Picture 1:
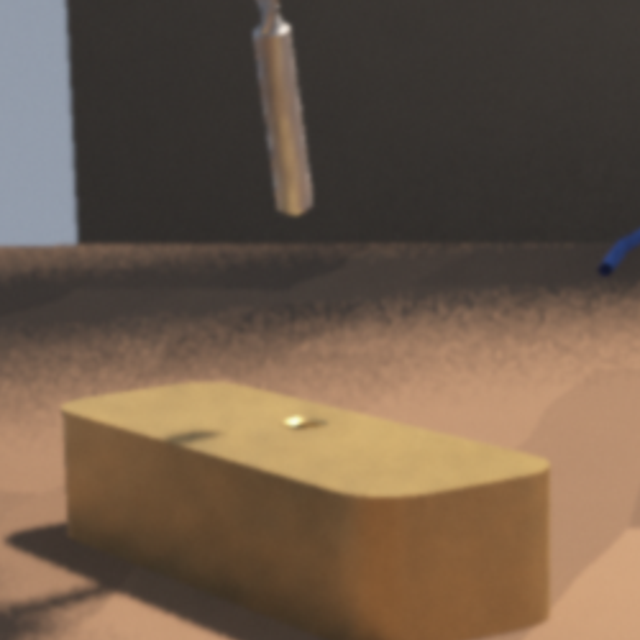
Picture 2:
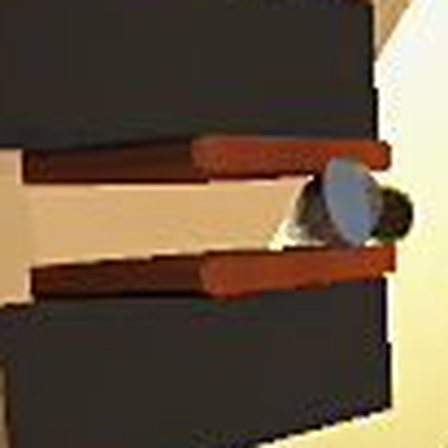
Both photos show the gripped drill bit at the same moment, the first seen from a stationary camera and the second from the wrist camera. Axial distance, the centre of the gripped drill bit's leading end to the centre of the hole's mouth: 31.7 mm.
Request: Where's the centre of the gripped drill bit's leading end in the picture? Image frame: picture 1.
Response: (295, 208)

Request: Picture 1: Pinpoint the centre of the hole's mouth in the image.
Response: (303, 423)

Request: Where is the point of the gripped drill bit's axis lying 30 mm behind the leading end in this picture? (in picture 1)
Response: (268, 9)

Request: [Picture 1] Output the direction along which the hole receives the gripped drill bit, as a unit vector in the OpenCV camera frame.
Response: [0.06, 0.97, 0.23]

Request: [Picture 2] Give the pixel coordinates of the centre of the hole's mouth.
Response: (386, 215)

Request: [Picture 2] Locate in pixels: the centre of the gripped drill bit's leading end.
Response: (309, 223)

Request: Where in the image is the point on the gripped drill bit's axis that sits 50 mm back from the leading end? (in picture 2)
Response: (337, 208)

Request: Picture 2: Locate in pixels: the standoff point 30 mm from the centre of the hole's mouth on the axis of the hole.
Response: (317, 216)

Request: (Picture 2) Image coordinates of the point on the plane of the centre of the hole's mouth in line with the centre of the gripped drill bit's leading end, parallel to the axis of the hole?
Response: (383, 220)

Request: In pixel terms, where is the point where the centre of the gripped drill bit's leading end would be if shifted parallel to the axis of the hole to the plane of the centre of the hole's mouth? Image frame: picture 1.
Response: (300, 422)

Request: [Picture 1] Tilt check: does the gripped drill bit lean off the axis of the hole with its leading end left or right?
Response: Right

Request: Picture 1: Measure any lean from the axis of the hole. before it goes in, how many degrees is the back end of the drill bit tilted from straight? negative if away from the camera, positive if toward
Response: +17.2°

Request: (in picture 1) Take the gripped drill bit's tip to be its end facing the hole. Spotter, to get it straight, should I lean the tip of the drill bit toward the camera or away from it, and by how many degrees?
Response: Toward the camera, 17.2°

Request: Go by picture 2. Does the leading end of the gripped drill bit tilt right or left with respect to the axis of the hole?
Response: Left

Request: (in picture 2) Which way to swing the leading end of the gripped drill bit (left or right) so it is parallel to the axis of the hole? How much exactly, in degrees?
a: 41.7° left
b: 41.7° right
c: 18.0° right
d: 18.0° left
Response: c
